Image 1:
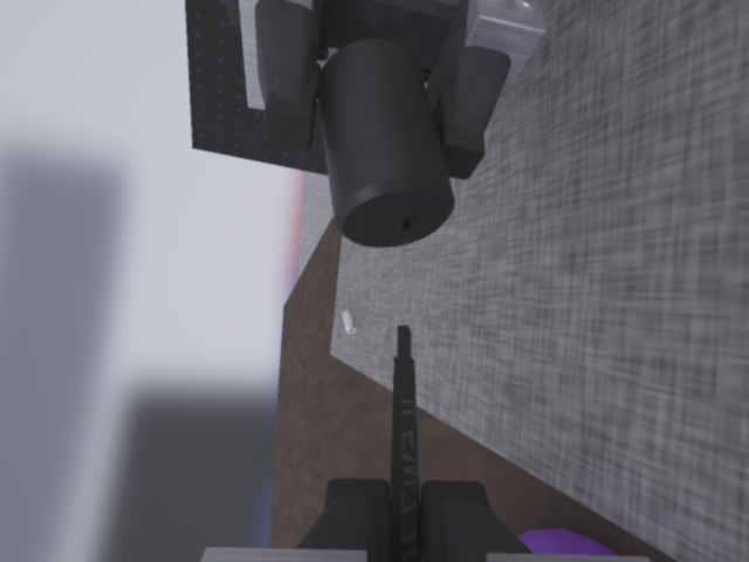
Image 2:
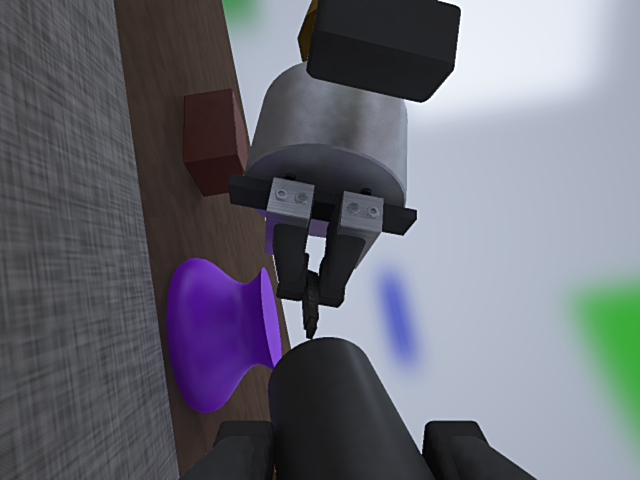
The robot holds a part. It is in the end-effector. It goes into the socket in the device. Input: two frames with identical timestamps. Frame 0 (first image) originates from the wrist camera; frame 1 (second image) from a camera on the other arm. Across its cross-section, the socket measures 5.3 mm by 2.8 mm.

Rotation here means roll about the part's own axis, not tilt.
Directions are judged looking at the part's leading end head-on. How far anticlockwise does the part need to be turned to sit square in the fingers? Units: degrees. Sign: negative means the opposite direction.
+12
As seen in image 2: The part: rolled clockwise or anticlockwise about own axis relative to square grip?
Clockwise
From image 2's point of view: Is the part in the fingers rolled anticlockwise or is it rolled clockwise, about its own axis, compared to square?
Clockwise
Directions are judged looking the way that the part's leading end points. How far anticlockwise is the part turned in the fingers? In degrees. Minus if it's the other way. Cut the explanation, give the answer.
+12
